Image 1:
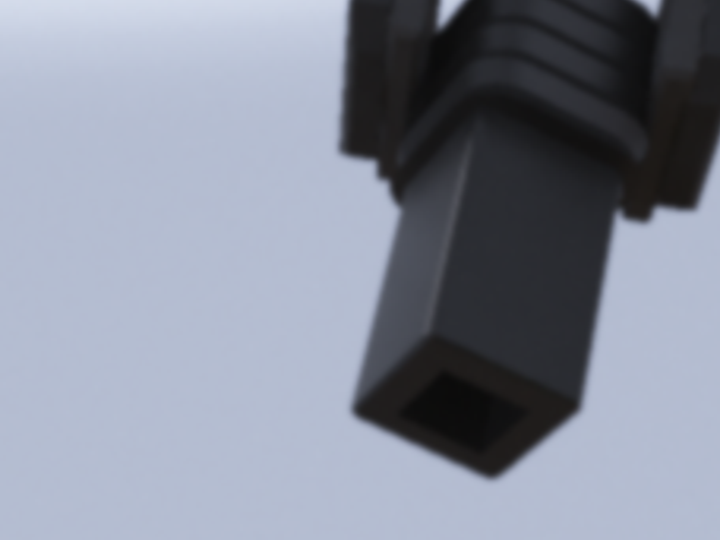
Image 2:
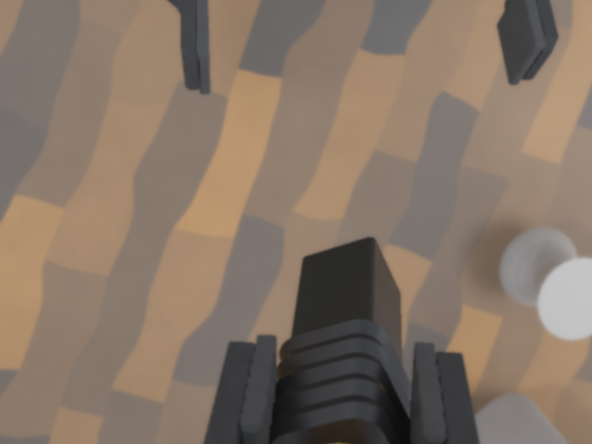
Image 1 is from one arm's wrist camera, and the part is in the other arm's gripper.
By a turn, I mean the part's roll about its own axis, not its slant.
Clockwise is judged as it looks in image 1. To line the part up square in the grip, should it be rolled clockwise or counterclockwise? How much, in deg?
23.6° counterclockwise
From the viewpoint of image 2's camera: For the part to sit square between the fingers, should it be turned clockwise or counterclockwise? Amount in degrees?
23.6° clockwise
